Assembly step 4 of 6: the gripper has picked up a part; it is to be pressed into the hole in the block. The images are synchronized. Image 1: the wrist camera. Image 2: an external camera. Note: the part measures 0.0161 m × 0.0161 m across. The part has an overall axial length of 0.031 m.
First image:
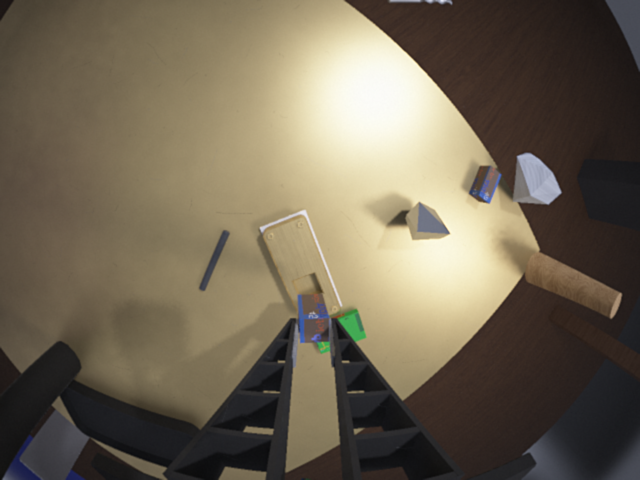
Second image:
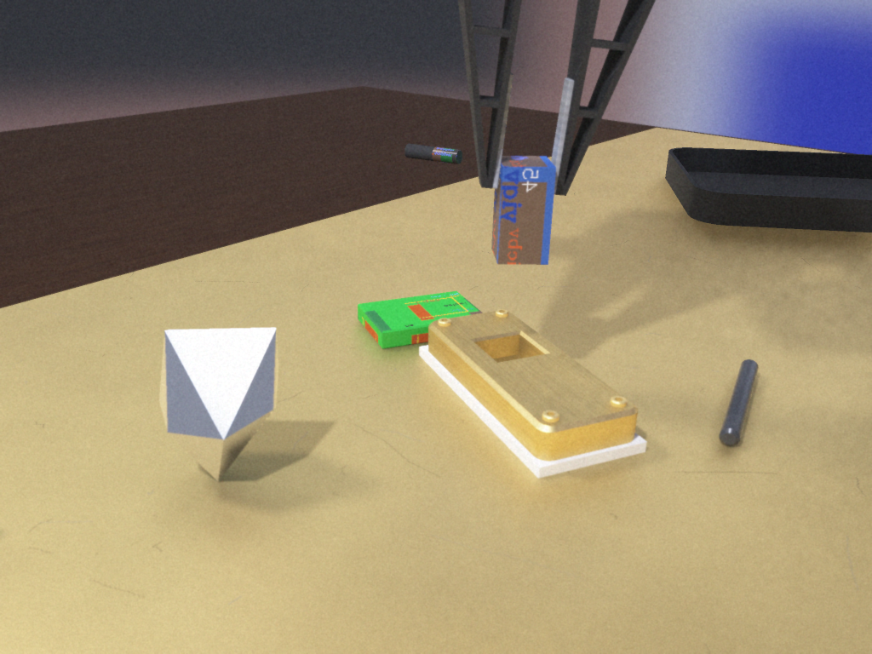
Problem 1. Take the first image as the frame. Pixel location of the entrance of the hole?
(307, 287)
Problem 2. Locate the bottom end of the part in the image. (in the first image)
(310, 305)
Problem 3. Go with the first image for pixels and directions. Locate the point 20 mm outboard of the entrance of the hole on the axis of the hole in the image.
(309, 299)
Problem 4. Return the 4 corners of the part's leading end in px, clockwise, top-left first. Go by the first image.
(297, 294), (322, 293), (322, 315), (298, 316)
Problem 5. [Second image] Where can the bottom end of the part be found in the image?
(519, 256)
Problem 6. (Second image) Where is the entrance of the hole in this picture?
(509, 346)
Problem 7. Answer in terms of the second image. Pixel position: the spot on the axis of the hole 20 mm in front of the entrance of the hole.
(513, 291)
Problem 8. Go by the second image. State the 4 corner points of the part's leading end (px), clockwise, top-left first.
(491, 248), (539, 248), (548, 264), (497, 264)
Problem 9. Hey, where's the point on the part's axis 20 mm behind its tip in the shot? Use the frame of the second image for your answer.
(523, 195)
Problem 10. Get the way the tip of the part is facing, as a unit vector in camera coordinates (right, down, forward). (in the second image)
[-0.02, 0.92, 0.40]
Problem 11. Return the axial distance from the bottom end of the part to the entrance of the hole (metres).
0.0328
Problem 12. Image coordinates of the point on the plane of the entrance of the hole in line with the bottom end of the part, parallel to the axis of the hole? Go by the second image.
(513, 348)
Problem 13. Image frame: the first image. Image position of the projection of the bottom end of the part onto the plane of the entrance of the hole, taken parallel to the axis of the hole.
(306, 285)
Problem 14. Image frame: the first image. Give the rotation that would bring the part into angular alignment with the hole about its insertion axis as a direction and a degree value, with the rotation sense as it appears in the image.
anticlockwise 21 deg
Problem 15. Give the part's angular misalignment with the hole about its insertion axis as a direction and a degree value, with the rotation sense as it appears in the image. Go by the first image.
clockwise 21 deg
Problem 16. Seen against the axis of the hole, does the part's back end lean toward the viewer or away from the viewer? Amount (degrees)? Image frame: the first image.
0 deg
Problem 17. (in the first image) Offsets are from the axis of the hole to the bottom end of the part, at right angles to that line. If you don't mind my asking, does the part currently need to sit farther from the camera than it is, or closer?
farther
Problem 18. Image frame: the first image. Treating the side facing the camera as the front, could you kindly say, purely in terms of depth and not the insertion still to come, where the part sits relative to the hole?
In front of it
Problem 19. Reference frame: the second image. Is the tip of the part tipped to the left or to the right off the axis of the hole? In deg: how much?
0 deg
